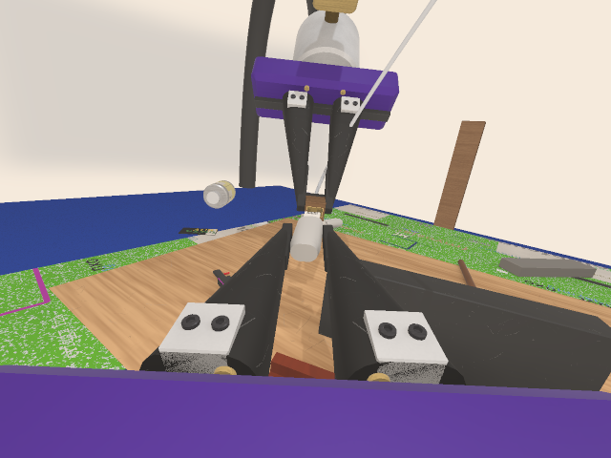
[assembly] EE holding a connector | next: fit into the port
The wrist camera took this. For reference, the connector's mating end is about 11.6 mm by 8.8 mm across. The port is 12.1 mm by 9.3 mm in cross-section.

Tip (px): (312, 215)
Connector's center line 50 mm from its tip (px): (304, 251)
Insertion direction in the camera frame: [0.02, -0.43, 0.90]
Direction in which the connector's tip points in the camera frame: [0.12, -0.46, 0.88]
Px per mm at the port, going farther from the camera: 1.2
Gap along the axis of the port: 7.6 mm
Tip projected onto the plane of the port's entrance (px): (312, 212)

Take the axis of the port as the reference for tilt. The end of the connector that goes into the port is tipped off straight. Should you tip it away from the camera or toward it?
away

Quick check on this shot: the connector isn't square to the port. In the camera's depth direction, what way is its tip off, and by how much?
Toward the camera, 2.4°

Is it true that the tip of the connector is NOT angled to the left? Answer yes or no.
yes

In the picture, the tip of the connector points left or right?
right

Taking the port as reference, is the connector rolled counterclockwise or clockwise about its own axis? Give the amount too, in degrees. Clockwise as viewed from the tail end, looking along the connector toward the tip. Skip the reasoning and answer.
Counterclockwise, 3.8°

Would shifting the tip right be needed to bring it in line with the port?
Yes
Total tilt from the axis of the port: 6.1°
